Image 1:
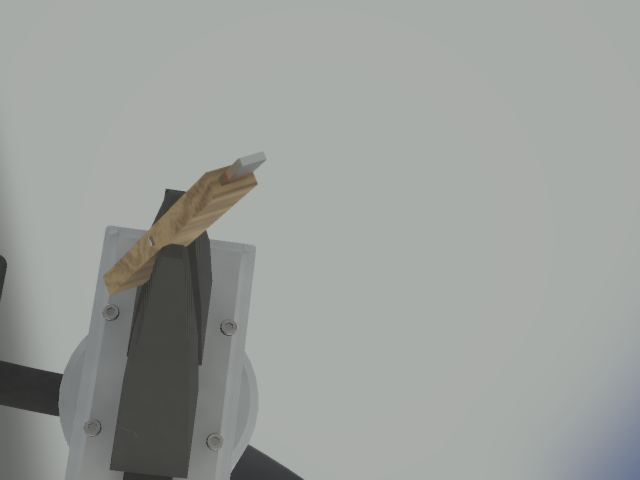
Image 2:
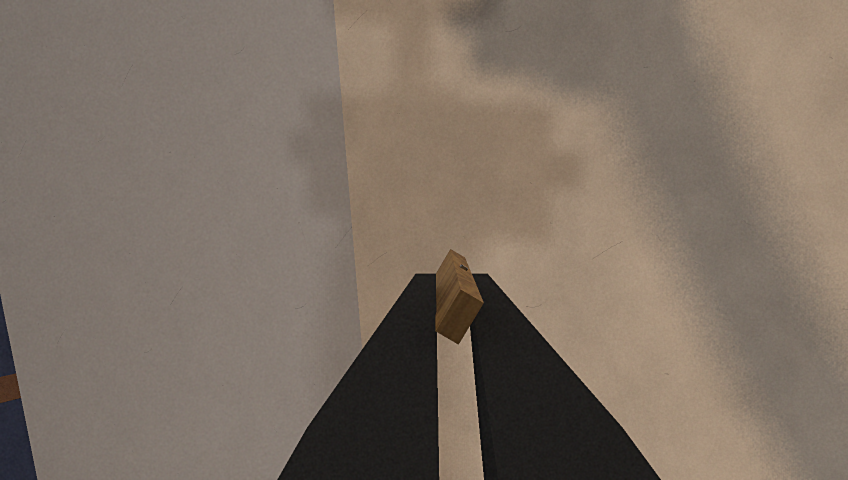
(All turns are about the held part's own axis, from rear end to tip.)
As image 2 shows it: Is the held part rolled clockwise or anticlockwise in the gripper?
clockwise
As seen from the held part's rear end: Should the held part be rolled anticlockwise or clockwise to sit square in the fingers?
anticlockwise
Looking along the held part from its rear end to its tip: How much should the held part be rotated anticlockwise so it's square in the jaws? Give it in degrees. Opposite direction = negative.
31
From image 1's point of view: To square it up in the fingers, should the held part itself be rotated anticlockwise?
no
